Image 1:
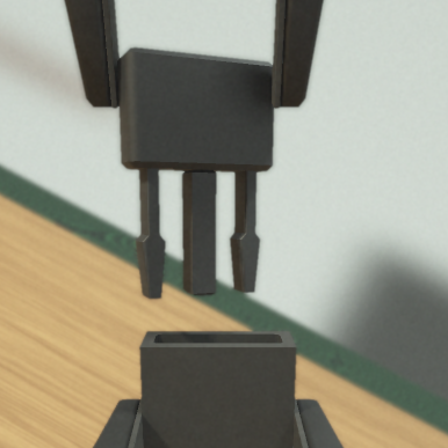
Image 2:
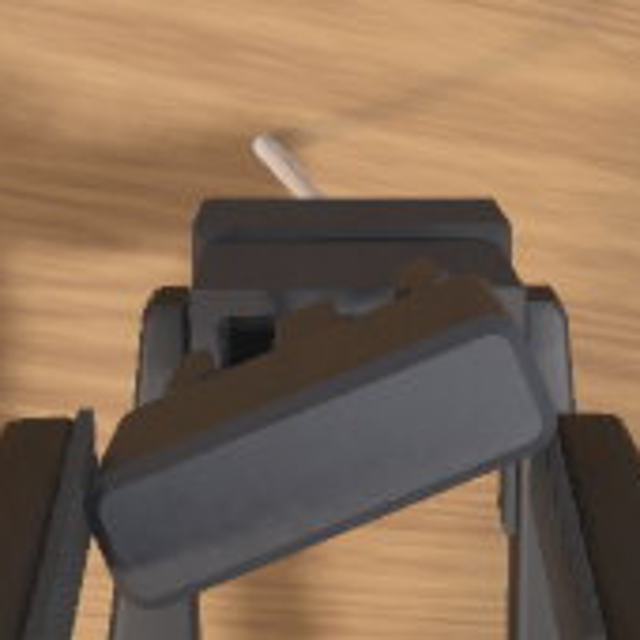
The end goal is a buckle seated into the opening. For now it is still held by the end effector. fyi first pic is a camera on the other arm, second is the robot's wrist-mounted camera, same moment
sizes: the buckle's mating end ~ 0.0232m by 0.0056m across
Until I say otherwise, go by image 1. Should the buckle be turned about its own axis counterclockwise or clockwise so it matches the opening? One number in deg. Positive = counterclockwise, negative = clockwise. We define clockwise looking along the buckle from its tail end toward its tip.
-22
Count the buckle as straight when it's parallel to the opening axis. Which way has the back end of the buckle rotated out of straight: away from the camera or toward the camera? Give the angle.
Away from the camera, 2°
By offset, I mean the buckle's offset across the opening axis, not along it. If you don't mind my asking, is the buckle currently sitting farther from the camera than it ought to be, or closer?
farther
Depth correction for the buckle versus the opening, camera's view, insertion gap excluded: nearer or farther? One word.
nearer
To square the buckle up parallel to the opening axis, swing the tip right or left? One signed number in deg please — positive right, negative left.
0
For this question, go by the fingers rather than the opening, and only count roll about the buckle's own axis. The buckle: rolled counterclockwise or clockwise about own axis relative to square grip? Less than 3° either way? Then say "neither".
counterclockwise
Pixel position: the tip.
(199, 293)
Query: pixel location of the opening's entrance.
(218, 338)
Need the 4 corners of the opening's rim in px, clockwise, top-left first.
(156, 334), (279, 334), (283, 343), (153, 343)
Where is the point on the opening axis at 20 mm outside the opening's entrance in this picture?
(218, 230)
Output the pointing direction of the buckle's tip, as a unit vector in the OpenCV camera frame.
[0.00, 0.98, 0.22]
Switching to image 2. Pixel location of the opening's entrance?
(358, 350)
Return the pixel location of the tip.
(316, 338)
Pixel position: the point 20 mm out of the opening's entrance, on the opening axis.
(365, 412)
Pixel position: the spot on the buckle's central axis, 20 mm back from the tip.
(318, 390)
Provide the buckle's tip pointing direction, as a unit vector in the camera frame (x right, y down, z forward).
[-0.03, -0.09, 1.00]
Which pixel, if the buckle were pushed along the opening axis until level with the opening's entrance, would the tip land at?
(316, 317)
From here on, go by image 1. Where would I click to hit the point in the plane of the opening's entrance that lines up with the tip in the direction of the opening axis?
(199, 334)
